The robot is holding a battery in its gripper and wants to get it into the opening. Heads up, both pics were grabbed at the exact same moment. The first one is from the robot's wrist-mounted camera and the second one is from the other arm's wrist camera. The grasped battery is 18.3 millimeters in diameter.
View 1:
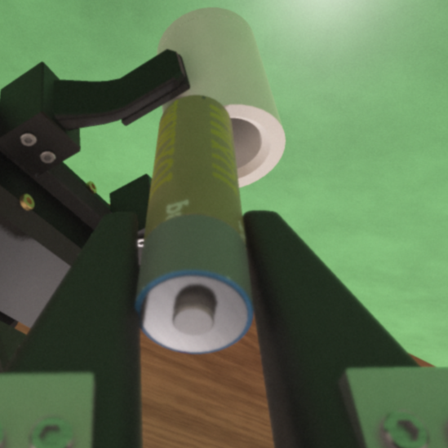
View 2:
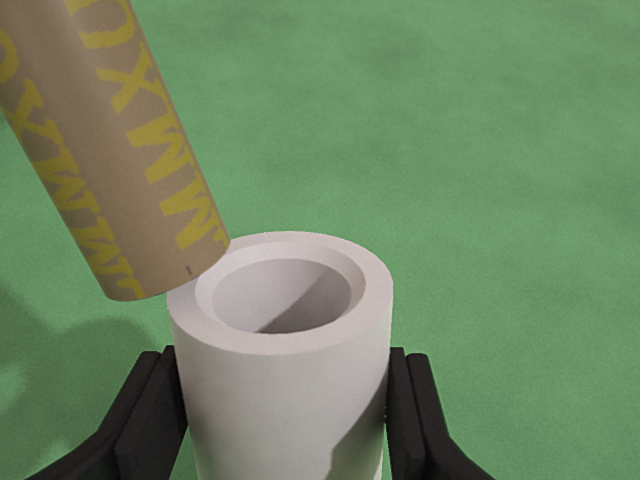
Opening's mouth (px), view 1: (225, 151)
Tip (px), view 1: (195, 128)
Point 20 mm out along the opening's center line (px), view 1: (236, 206)
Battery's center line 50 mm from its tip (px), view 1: (193, 254)
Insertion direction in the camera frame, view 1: [-0.03, -0.77, 0.63]
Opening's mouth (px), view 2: (281, 281)
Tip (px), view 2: (169, 264)
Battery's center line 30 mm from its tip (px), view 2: (62, 45)
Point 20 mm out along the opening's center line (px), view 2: (274, 147)
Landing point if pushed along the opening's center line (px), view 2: (173, 287)
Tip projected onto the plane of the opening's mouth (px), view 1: (193, 118)
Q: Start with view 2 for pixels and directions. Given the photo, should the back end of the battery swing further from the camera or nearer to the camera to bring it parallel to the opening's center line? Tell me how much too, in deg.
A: Nearer, 6°
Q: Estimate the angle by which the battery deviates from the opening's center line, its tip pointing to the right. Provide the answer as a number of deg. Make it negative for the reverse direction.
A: 16
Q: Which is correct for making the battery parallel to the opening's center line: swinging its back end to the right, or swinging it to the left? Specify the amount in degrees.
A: Right, 16°
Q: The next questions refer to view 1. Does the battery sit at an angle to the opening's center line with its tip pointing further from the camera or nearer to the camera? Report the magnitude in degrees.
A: Further, 16°
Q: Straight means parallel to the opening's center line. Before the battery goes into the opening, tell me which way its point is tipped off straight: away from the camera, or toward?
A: Away
